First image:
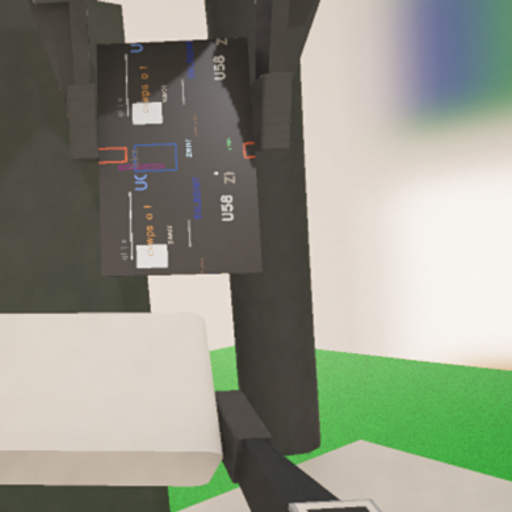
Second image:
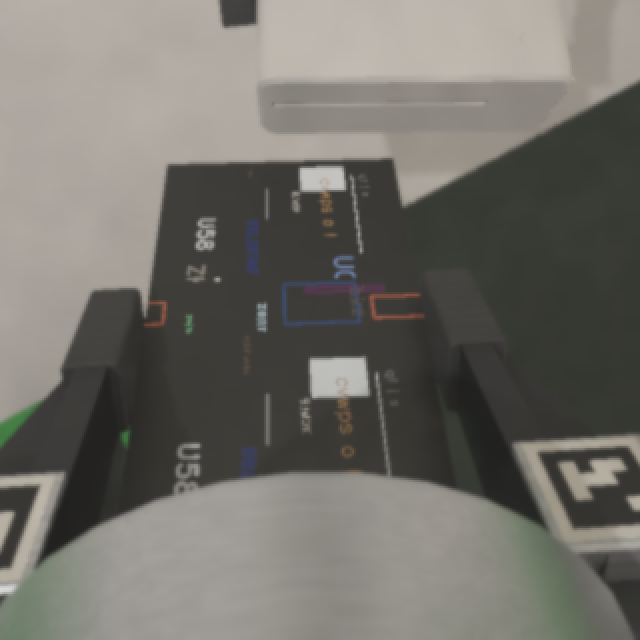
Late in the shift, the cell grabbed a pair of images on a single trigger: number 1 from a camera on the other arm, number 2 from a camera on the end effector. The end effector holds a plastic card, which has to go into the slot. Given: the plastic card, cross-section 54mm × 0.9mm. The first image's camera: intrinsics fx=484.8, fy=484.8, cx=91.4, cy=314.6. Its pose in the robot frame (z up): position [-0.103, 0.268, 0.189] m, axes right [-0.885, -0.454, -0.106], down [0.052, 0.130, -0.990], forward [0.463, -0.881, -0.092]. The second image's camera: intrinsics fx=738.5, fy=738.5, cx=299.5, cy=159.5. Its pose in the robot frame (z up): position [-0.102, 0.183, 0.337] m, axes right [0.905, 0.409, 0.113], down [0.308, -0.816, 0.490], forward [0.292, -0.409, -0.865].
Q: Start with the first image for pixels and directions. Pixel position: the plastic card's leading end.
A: (181, 274)

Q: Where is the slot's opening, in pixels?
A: (105, 333)

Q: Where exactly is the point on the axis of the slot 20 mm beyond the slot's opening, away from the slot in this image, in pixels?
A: (105, 285)

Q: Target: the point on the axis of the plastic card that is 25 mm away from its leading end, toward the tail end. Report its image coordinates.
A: (178, 203)

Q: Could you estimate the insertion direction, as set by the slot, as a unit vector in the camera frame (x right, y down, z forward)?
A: [-0.02, 0.83, -0.56]

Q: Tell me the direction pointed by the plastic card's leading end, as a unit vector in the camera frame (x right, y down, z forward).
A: [0.02, 0.99, -0.13]

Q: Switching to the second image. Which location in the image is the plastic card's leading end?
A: (280, 161)

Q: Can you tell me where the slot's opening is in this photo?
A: (380, 103)

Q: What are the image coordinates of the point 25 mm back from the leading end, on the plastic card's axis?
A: (282, 240)

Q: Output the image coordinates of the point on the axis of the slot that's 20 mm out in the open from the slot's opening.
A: (384, 176)

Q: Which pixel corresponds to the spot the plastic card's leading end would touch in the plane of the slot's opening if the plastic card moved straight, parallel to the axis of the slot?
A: (280, 92)

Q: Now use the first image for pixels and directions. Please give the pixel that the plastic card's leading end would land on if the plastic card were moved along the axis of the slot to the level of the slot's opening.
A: (185, 320)

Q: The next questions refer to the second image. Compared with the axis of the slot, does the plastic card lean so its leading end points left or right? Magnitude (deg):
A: 3 deg left

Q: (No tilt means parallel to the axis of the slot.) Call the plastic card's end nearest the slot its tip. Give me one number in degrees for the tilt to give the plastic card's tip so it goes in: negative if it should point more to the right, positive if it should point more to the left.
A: -3°

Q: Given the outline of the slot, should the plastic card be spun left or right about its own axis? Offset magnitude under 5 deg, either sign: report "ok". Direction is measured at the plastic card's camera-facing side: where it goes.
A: ok

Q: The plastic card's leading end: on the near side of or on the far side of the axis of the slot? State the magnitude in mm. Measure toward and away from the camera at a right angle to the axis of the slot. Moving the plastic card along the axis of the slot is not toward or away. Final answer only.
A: 8.9 mm to the near side

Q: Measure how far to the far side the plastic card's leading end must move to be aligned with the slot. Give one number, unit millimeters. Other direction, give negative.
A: 8.9

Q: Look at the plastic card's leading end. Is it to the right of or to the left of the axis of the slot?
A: left

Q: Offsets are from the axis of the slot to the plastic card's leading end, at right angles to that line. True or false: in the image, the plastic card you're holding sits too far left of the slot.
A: True

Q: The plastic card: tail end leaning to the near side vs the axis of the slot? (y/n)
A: yes

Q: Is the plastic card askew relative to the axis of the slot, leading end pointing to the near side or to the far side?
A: far side

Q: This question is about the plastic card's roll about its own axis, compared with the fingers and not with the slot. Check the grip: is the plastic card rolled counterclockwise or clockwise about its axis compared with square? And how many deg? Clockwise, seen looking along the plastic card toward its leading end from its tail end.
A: 1 deg clockwise
